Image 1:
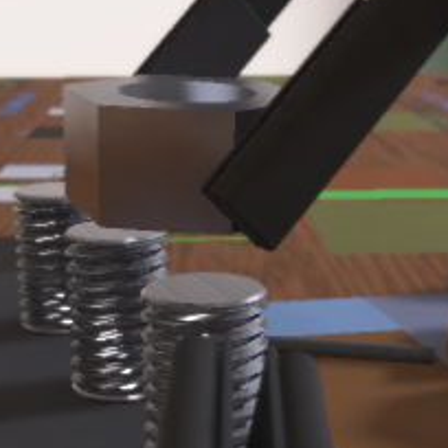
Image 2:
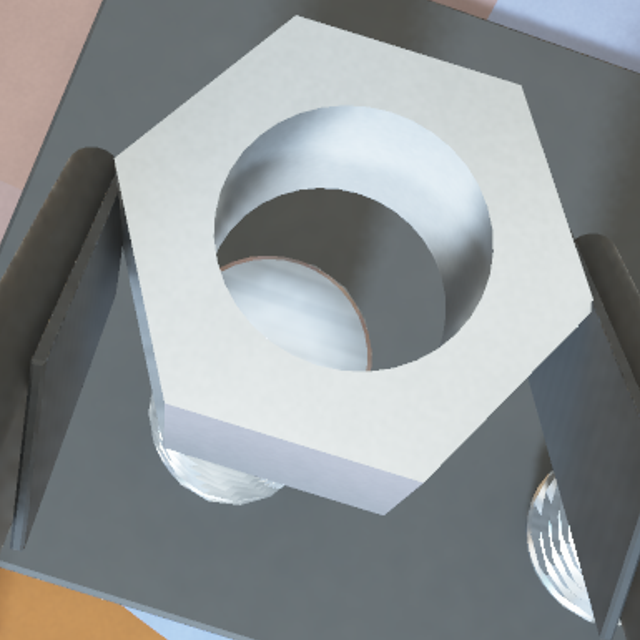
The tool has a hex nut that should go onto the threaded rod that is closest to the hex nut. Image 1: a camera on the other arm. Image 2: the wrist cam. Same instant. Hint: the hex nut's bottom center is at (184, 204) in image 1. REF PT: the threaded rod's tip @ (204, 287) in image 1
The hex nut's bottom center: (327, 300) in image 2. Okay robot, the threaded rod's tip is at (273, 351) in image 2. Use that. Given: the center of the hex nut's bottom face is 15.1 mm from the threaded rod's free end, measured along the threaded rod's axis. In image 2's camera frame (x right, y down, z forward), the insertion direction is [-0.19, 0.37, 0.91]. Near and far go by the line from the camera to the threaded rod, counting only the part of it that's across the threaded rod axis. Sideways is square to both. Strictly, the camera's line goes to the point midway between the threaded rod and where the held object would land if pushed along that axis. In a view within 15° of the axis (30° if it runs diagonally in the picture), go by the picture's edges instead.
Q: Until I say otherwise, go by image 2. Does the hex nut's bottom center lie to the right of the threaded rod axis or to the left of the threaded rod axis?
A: right

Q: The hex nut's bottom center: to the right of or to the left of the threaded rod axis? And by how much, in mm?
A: right, 2.1 mm

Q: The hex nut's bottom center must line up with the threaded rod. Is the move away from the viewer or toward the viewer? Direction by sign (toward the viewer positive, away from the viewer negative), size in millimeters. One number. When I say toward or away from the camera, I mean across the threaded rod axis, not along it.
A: 3.2

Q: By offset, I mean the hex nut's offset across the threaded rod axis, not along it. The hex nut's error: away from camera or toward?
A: Away from the camera.

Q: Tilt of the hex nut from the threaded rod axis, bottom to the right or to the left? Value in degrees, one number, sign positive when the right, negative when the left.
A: 3

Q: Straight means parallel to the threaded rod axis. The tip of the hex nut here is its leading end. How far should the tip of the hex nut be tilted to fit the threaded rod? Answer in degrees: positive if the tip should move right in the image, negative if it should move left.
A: -3°
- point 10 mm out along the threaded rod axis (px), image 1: (203, 234)
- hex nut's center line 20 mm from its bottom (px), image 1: (186, 93)
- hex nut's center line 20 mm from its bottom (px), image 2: (354, 234)
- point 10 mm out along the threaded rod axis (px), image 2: (286, 327)
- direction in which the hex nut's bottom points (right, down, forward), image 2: [-0.13, 0.38, 0.92]
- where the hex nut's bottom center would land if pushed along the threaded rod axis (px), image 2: (302, 337)
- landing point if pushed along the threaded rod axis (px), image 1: (185, 285)
